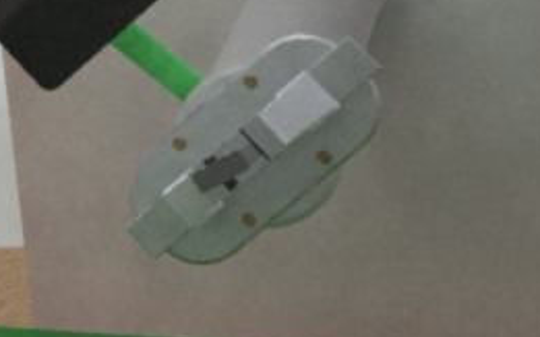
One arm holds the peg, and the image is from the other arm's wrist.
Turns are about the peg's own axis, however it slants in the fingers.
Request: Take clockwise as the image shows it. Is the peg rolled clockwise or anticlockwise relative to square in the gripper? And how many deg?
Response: 11.2° clockwise
